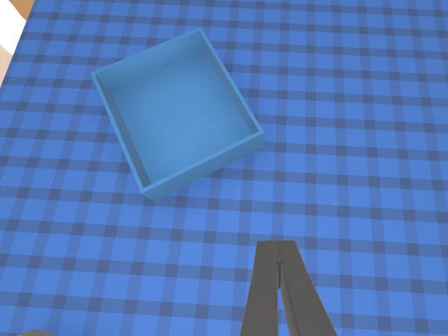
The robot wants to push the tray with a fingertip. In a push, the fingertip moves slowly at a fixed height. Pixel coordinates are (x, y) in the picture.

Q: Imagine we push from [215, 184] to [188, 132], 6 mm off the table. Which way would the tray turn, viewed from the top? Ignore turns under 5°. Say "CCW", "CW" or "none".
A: none
